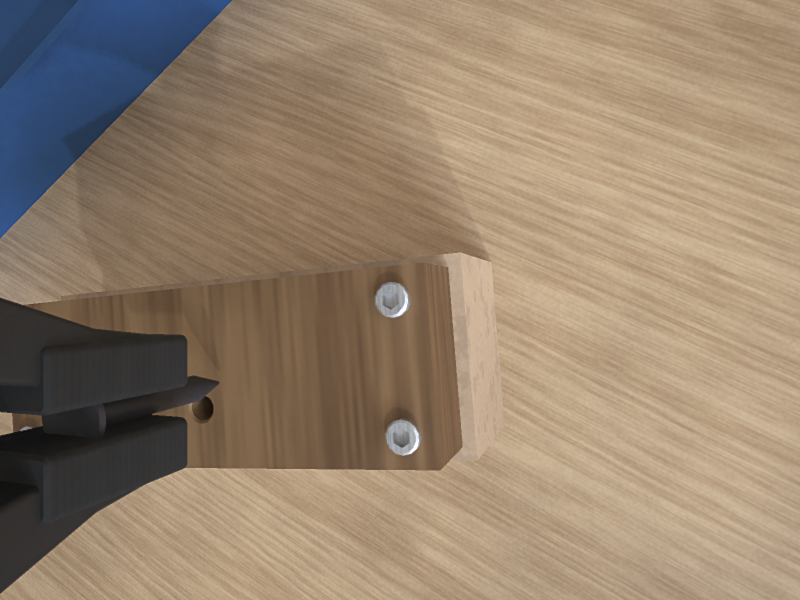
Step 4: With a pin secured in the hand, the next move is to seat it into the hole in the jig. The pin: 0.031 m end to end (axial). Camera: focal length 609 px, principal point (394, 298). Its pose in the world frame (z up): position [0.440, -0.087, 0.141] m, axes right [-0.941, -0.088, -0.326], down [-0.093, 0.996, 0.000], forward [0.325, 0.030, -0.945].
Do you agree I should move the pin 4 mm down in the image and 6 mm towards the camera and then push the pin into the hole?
No. That move goes the wrong way. Move the pin 4 mm down in the image and 6 mm away from the camera. Then push it straight in.

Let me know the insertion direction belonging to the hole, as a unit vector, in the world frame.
[0.00, 0.00, -1.00]

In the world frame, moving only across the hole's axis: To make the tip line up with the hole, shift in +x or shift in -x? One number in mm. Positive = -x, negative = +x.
-4

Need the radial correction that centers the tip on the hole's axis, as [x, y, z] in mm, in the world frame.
[4.4, 5.5, 0.0]
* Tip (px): (217, 382)
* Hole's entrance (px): (201, 408)
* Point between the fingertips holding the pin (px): (145, 398)
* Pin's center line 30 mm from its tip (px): (78, 417)
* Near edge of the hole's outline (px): (211, 405)
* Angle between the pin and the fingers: 1 degree
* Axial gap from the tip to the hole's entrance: 2 mm
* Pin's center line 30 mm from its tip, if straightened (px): (78, 413)
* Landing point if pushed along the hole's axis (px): (224, 381)
